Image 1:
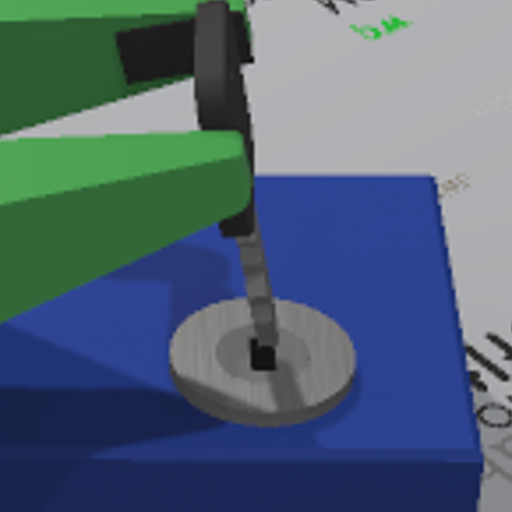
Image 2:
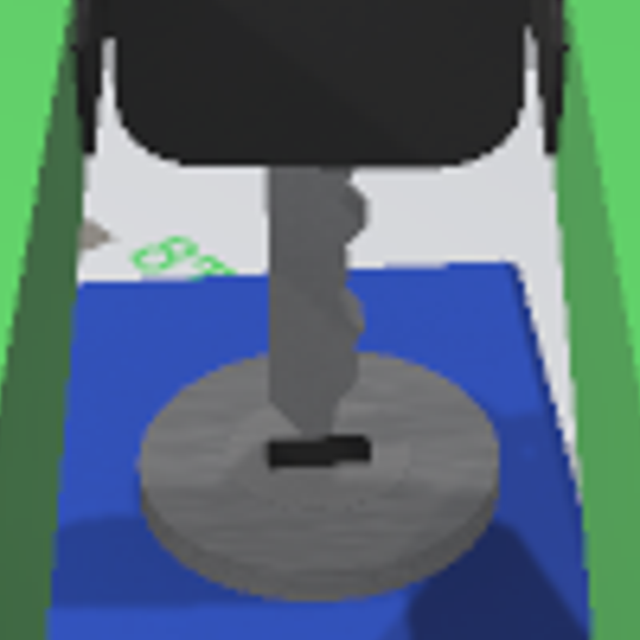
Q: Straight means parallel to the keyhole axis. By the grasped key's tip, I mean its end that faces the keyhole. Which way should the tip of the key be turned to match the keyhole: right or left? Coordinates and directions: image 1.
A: Left

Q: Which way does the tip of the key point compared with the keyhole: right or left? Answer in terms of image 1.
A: Right

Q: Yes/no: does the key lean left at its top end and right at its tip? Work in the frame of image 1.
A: yes

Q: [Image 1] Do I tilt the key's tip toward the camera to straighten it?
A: Yes.

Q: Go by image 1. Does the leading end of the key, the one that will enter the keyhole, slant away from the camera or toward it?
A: away
